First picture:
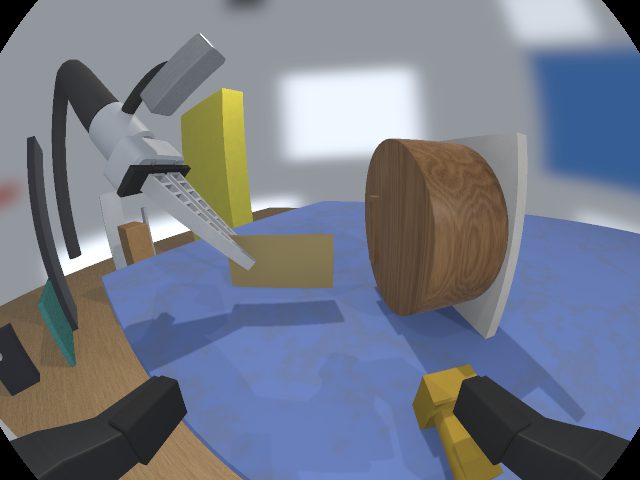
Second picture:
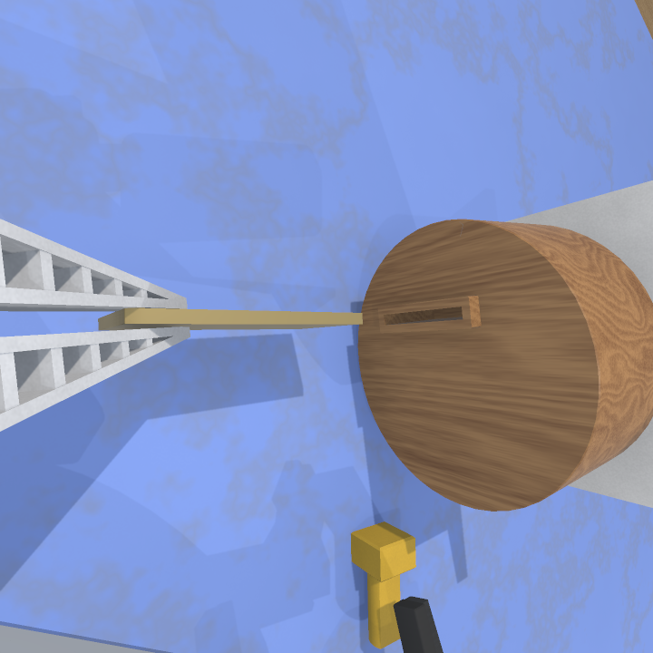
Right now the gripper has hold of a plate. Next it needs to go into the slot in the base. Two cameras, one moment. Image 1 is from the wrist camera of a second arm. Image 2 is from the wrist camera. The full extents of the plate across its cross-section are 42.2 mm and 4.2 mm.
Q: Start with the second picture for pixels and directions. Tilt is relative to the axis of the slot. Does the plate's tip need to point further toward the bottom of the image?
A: No

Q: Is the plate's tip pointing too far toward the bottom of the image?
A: Yes

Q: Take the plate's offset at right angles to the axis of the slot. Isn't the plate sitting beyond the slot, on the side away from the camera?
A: Yes

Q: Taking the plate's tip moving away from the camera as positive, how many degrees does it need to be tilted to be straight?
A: -3°

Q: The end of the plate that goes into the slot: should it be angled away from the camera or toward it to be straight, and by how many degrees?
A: Toward the camera, 3°

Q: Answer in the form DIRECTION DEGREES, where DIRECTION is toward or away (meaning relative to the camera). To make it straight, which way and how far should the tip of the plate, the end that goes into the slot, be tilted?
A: toward 3

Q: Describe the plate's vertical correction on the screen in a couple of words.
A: Move it down

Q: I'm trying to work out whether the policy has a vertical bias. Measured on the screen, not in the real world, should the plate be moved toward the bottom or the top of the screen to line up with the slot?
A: Bottom
